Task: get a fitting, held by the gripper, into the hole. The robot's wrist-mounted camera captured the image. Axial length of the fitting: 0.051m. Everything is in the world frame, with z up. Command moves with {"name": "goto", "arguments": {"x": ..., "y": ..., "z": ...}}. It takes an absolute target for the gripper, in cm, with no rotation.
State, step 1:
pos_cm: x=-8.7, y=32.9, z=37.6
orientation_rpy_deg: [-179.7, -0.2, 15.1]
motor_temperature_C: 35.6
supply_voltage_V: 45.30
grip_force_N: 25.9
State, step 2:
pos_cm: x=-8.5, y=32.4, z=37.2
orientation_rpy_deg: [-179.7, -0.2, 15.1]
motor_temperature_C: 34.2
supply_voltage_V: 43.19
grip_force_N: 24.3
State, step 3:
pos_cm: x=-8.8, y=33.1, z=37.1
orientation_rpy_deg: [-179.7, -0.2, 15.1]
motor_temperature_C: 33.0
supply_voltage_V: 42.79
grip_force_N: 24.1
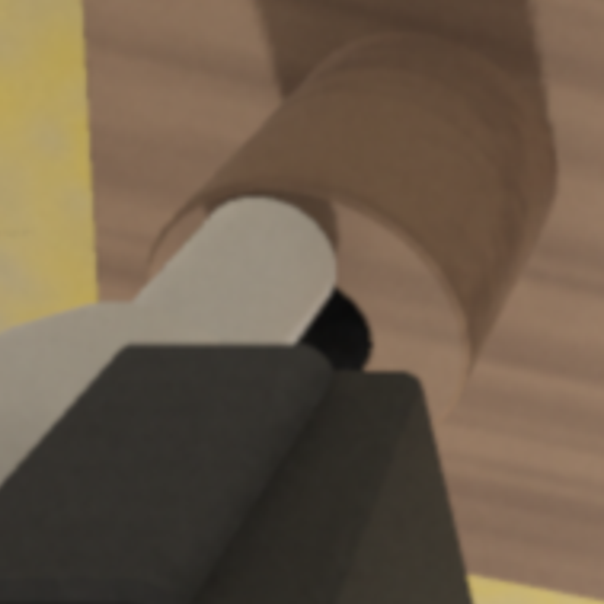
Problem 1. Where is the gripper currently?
x=-8.8, y=33.1, z=37.1

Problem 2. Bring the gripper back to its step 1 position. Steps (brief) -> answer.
Now at x=-8.8, y=33.1, z=37.1
Move by x=0.1, y=-0.2, z=0.5
x: -8.8 + 0.1 = -8.7
y: 33.1 - 0.2 = 32.9
z: 37.1 + 0.5 = 37.6
Answer: {"name": "goto", "arguments": {"x": -8.7, "y": 32.9, "z": 37.6}}
